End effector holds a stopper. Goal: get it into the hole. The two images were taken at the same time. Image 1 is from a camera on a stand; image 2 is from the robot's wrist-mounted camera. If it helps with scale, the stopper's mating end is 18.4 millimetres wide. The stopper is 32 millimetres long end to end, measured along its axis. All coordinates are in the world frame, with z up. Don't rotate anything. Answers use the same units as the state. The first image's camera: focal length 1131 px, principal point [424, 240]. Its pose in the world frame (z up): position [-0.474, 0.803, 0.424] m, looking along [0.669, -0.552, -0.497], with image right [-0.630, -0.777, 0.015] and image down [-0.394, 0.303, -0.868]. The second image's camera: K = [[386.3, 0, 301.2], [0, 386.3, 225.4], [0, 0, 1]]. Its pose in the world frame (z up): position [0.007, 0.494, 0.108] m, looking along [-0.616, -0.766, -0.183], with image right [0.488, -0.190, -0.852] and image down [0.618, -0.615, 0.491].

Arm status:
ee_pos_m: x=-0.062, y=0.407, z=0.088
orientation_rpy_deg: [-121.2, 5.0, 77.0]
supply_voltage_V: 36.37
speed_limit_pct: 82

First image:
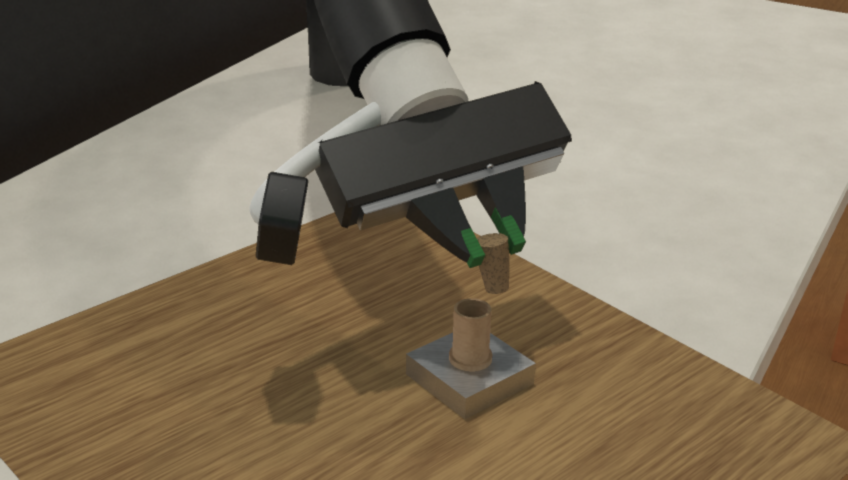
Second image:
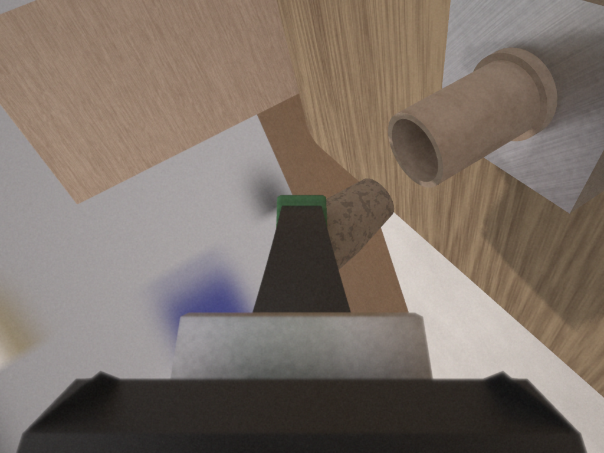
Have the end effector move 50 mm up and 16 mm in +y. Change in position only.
x=0.000, y=0.016, z=0.050

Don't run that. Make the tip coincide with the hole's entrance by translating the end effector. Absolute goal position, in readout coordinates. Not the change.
x=-0.058, y=0.422, z=0.078

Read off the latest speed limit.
82%
